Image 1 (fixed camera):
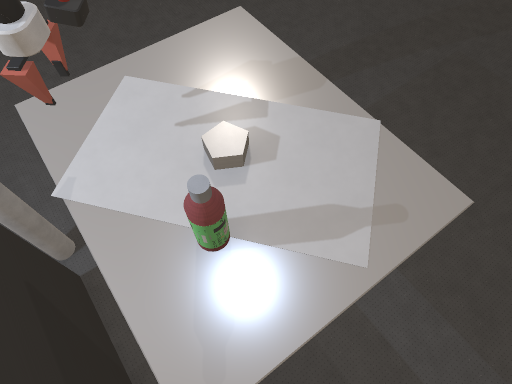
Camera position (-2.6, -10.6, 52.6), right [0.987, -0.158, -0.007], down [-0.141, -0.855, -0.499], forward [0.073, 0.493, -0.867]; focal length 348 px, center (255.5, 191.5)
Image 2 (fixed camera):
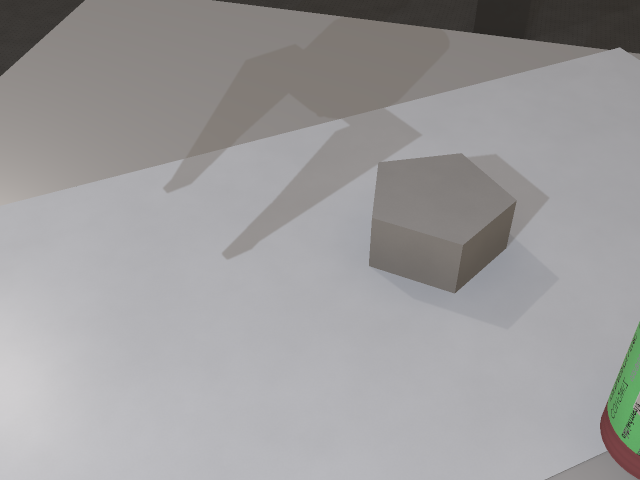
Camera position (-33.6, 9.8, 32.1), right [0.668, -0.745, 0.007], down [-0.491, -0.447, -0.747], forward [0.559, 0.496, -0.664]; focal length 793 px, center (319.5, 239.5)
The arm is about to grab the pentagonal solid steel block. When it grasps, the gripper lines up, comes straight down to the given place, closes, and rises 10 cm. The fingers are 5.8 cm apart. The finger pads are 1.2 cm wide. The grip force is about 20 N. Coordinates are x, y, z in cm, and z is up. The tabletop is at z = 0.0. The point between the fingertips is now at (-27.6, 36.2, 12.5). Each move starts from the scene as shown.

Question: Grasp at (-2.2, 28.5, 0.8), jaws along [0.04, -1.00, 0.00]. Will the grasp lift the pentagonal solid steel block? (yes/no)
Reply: no

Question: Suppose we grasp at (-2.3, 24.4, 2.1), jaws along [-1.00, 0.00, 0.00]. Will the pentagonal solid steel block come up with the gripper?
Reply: No

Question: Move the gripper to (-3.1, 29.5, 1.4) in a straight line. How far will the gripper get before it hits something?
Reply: About 25.0 cm

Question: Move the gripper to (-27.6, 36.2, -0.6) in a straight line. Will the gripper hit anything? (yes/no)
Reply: yes
